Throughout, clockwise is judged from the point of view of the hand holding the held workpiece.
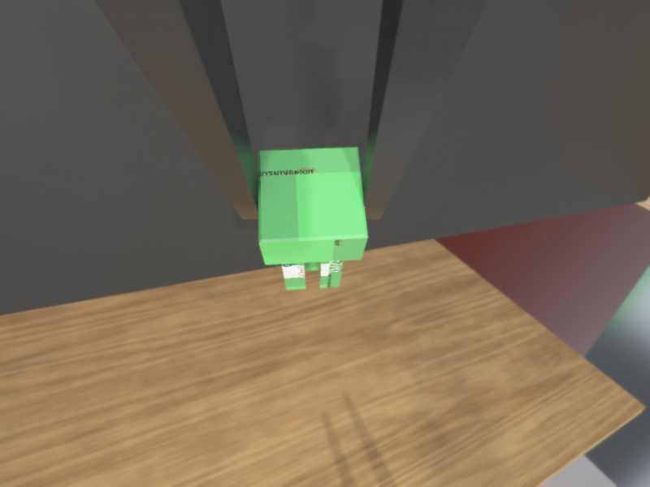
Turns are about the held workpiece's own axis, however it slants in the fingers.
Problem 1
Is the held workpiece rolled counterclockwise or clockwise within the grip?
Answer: counterclockwise
